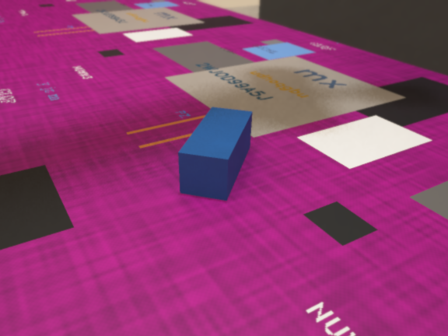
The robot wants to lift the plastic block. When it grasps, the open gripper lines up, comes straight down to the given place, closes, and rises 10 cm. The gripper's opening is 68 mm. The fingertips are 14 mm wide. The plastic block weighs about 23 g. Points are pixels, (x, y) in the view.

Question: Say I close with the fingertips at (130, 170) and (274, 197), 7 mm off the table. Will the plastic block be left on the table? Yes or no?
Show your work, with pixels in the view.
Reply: Way in: clear.
The fingers overlap it by 15 mm from their tips.
Width at the pads: 21 mm
Once gripped, the pads press on it head-on.
Weight: about 23 g
Center of mass: (218, 149), 25 mm horizontally from the middle of where it's gripped
The pads can hold that.
Answer: No
